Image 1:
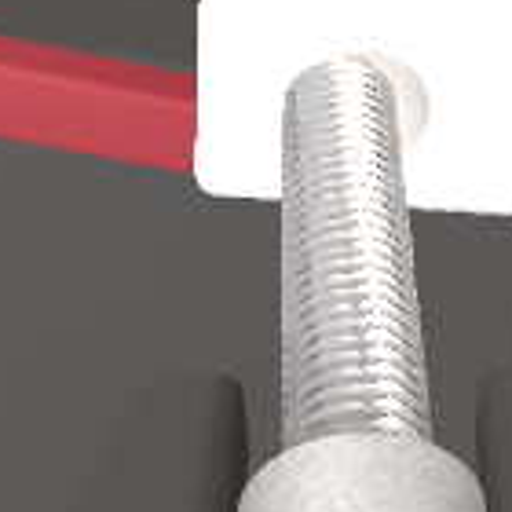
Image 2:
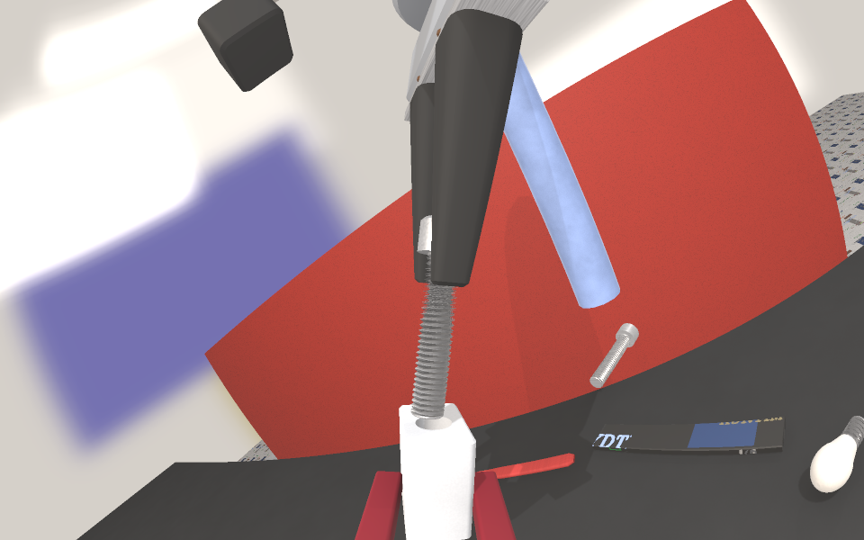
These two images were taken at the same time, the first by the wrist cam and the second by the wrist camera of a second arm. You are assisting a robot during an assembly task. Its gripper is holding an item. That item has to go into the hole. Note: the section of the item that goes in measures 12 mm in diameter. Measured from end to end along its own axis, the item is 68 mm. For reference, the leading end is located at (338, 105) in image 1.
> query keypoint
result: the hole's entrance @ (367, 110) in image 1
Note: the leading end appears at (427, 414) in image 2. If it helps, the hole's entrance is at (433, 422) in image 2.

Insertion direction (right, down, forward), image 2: [0.00, 1.00, -0.03]
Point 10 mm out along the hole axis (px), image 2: (433, 397)
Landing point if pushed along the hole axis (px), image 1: (337, 84)

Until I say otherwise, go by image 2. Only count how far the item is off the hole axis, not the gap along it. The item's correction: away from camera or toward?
Away from the camera.

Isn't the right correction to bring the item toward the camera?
No
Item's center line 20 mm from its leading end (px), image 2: (433, 359)
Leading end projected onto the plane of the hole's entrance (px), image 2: (427, 426)

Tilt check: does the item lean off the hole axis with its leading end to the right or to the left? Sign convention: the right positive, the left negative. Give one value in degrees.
-6.0

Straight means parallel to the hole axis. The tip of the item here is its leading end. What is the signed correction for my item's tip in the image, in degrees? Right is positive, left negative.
6.0°
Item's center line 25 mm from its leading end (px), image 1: (347, 256)
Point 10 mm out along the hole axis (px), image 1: (371, 155)
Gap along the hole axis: 5.0 mm

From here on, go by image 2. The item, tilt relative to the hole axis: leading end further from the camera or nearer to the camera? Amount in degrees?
1.7 degrees nearer

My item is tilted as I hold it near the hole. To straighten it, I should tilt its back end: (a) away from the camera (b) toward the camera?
b
